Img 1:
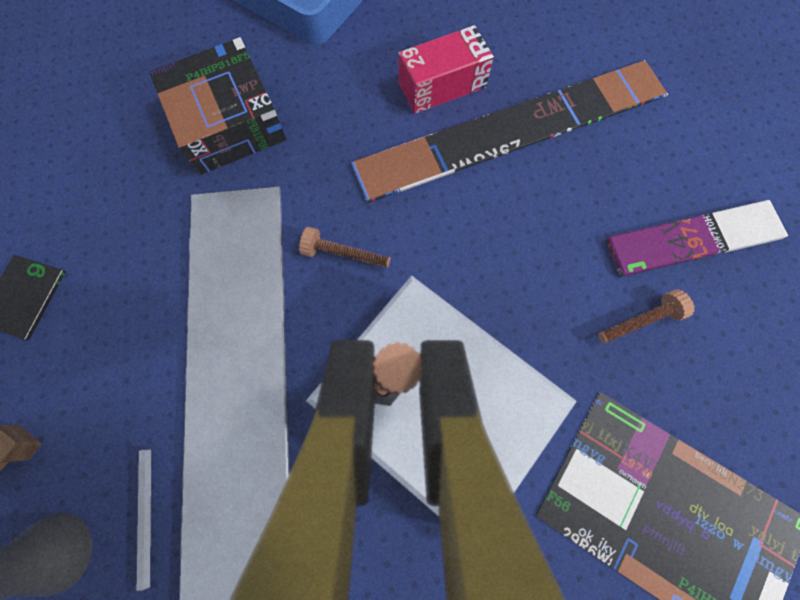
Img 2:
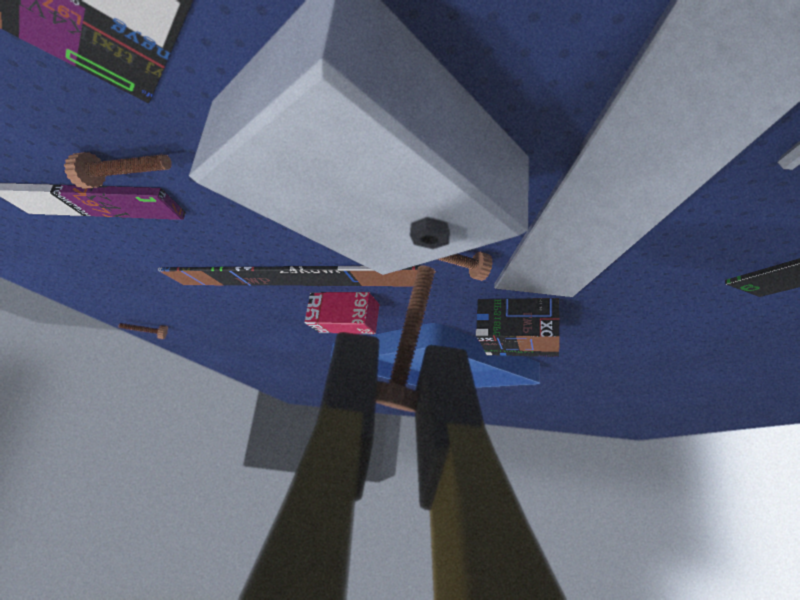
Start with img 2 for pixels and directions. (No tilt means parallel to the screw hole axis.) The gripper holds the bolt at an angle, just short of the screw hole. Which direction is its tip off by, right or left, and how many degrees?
Right, 8 degrees
